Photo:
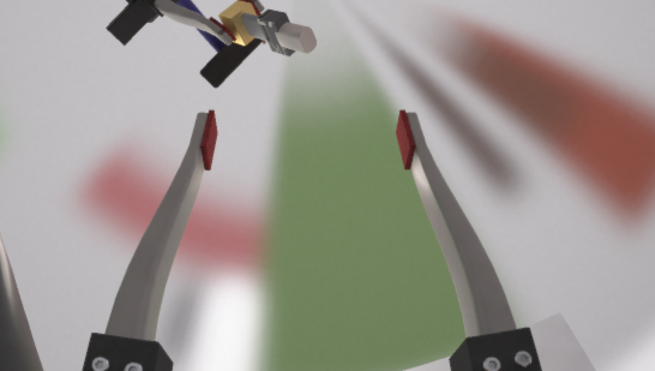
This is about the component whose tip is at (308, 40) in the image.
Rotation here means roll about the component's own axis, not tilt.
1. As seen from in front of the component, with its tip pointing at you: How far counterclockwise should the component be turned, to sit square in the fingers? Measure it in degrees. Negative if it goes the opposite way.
+13
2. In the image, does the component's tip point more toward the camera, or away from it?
Toward
